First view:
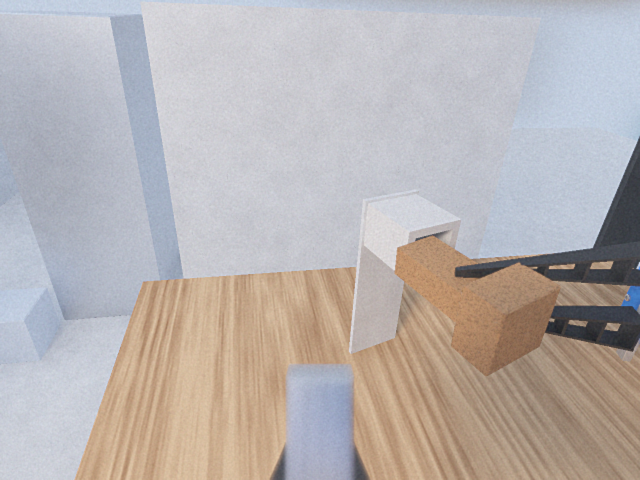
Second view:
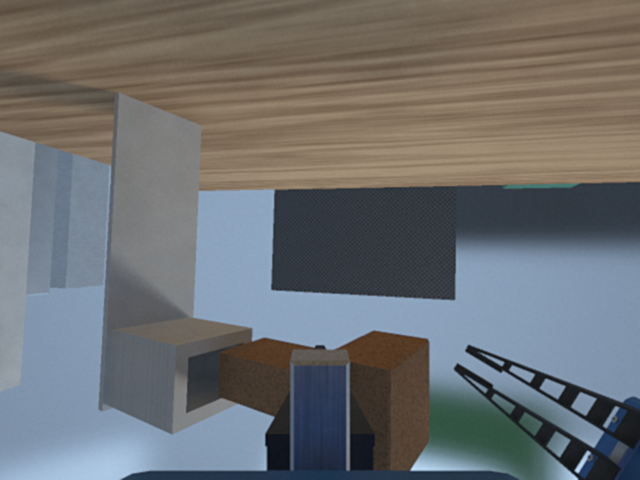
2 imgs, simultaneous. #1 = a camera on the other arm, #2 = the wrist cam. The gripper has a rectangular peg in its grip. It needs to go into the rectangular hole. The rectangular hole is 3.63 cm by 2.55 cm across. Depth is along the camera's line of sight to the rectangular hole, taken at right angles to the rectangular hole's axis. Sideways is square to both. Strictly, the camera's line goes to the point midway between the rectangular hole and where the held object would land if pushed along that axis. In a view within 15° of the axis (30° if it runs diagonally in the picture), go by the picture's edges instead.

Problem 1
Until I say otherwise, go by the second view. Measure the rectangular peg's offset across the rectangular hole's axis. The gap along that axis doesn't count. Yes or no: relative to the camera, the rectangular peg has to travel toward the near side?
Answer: Yes
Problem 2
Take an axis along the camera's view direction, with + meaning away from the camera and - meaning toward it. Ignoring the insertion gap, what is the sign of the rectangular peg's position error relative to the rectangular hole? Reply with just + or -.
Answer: +
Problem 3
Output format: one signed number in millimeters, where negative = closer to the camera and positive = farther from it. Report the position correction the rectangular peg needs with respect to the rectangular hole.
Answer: -16
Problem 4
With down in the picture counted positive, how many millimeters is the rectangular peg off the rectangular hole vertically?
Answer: -8 mm
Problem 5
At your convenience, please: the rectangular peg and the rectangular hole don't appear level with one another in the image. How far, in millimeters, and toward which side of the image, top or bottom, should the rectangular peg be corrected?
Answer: Toward the bottom, 8 mm
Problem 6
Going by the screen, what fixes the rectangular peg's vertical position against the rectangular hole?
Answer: Bring it lower
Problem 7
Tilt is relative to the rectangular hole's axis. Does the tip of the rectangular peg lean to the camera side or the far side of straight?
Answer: It leans to the far side, by 1.5°.
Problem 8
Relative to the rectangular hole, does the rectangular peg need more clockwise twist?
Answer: Yes.
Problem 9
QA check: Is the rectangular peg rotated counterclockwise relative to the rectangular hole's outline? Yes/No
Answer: Yes
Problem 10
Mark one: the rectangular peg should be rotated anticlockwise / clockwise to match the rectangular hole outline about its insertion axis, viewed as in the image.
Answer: clockwise
